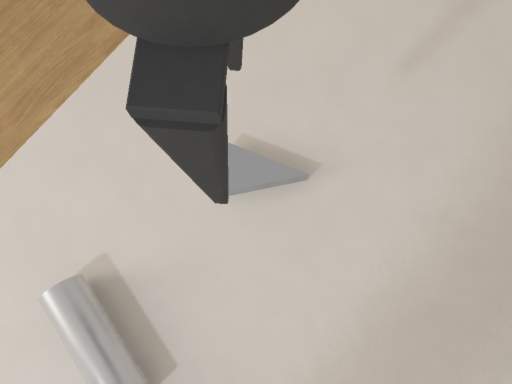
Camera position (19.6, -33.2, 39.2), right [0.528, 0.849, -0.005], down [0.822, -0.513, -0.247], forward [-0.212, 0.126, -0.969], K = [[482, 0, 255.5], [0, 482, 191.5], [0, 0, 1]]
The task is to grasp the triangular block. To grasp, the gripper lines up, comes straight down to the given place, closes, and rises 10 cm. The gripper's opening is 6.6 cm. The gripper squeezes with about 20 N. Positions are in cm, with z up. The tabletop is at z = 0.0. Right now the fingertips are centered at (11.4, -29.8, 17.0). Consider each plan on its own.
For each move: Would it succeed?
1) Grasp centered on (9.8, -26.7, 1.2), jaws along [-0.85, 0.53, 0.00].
No
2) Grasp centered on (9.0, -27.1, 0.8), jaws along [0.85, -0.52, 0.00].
Yes
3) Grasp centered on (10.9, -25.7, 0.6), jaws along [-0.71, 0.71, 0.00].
Yes
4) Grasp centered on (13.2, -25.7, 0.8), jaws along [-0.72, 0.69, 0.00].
Yes
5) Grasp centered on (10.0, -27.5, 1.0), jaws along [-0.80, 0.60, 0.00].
No
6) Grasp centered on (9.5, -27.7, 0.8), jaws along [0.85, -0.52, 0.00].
Yes
